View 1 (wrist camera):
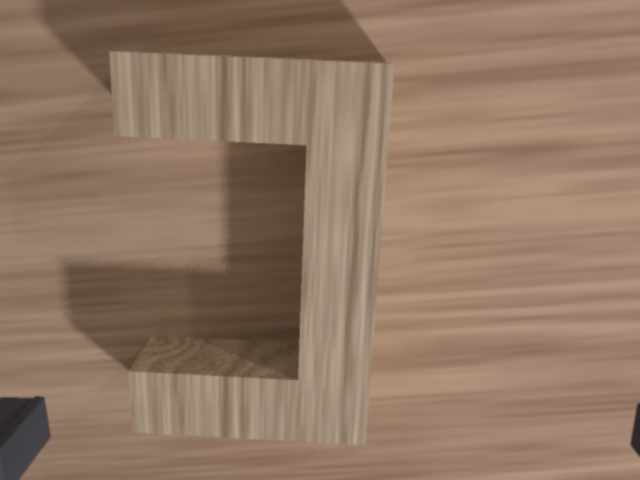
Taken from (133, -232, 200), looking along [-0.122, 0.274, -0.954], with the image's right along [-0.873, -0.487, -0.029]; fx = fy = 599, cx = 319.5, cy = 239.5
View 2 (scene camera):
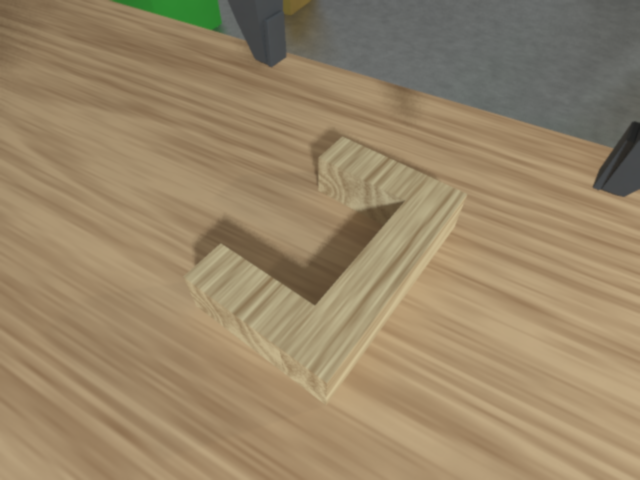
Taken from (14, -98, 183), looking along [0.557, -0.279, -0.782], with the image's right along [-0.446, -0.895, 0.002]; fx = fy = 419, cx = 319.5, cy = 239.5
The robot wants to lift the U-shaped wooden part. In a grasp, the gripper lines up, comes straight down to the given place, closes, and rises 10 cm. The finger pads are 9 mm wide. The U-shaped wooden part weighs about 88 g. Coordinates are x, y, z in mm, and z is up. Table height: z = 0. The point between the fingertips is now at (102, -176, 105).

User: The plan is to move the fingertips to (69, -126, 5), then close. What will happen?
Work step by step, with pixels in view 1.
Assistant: Open fingertips: (204, 400) and (492, 403)
Their height above the table: 5 mm
Way in: a finger hits the U-shaped wooden part at (186, 434).
Answer: A finger hits the U-shaped wooden part on the way in.

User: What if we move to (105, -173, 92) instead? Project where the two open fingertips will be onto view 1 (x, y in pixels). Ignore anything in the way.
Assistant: (54, 383) and (577, 388)

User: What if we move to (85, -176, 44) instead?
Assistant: (201, 318) and (579, 321)

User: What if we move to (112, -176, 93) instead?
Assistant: (28, 360) and (562, 365)

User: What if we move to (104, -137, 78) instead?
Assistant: (31, 465) and (469, 471)
